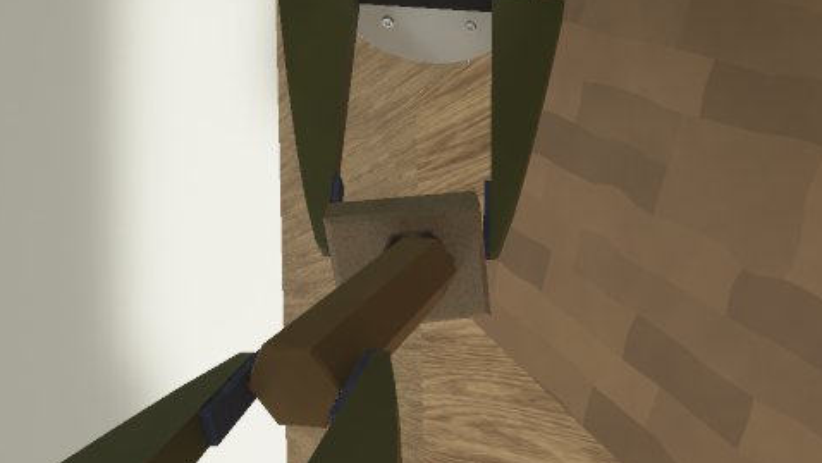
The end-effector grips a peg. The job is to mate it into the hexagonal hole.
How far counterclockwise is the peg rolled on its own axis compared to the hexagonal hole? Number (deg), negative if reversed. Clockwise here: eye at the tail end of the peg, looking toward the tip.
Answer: -2
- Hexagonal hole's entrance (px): [415, 263]
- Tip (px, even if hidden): [423, 267]
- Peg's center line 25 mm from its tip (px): [391, 297]
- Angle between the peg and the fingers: 9°
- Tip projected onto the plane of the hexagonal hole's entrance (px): [423, 263]
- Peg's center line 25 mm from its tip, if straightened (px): [425, 296]
